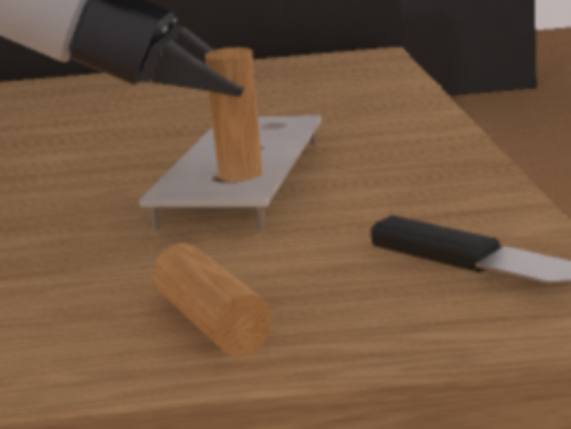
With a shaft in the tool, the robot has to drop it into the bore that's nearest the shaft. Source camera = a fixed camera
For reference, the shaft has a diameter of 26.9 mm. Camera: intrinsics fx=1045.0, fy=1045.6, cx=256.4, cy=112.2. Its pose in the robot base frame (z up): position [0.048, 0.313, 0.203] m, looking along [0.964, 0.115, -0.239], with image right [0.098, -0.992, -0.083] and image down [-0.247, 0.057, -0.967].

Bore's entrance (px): (234, 174)
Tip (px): (240, 173)
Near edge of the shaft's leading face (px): (241, 181)
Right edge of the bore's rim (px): (256, 172)
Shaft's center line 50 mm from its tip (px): (232, 92)
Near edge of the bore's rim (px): (234, 181)
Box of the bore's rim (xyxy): [211, 168, 256, 182]
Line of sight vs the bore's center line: 73 degrees
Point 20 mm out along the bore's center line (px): (231, 142)
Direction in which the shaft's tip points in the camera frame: [0.09, 0.95, 0.29]
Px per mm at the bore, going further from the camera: 0.5
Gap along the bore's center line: 2.0 mm
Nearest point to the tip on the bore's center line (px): (233, 171)
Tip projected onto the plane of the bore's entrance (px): (240, 176)
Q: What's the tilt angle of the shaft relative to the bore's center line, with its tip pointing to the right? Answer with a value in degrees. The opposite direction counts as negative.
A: 0
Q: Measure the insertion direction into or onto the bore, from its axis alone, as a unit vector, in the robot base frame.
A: [0.00, 0.00, -1.00]
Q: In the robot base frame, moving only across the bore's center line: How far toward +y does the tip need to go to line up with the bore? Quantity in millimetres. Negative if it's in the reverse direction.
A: 4.4
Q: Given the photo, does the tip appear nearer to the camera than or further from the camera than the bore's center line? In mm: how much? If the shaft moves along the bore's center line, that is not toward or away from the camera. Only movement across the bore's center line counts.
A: Can't tell exactly from this view: somewhere between 17.0 mm nearer and 0.0 mm. A closer look or another angle would help.
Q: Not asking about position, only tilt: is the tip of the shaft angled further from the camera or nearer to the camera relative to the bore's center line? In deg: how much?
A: Further, 3 degrees
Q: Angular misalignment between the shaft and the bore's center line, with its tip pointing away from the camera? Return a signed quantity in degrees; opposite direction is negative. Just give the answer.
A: 3
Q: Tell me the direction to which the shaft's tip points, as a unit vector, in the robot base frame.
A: [0.05, 0.00, -1.00]
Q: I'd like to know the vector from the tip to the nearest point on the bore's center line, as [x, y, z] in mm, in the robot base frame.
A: [4.5, 4.4, 0.0]
